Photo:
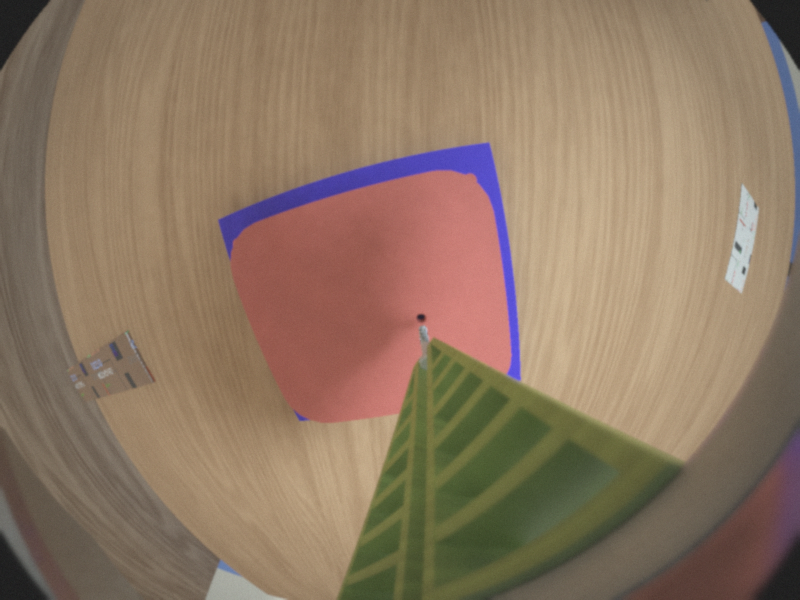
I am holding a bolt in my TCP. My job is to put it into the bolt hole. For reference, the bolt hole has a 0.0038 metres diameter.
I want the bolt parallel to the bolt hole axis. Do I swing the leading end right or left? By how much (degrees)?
0°

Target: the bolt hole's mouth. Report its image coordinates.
(421,318)

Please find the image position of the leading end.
(422,328)

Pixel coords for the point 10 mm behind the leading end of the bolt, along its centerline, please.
(424,341)

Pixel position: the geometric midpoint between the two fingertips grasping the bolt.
(429,355)

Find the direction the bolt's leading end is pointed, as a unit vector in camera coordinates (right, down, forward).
[0.00, -0.32, 0.95]

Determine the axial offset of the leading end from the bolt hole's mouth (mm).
7 mm

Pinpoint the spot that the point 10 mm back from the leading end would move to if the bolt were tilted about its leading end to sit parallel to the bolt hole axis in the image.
(424,341)

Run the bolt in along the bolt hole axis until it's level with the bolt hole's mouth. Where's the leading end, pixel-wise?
(421,320)
